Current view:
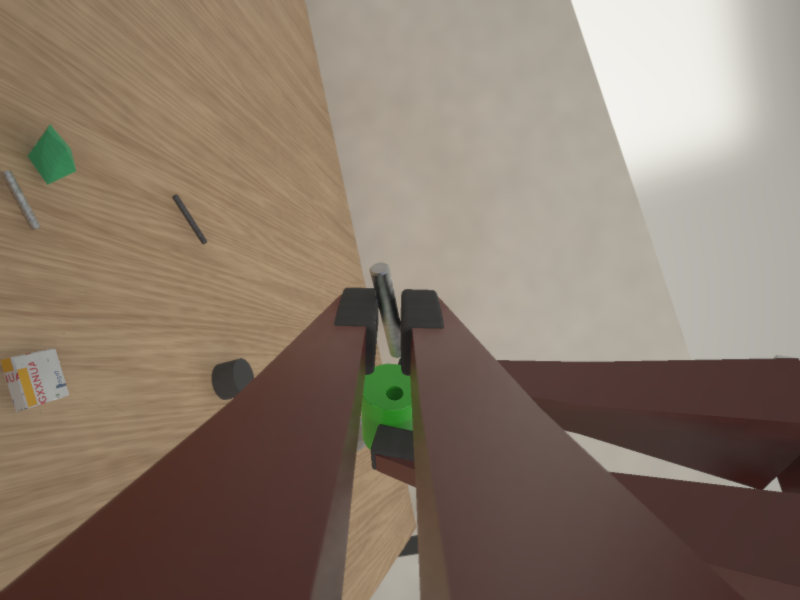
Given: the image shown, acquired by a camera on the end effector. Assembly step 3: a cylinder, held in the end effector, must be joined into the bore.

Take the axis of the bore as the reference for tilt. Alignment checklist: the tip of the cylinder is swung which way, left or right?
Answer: right

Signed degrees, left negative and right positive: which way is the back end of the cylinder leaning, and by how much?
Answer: -10°

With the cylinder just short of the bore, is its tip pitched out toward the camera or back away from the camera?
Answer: Back away from the camera

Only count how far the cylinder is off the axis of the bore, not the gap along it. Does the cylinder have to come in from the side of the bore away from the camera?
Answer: Yes

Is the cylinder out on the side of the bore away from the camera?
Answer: Yes

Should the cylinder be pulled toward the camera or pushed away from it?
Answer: pulled
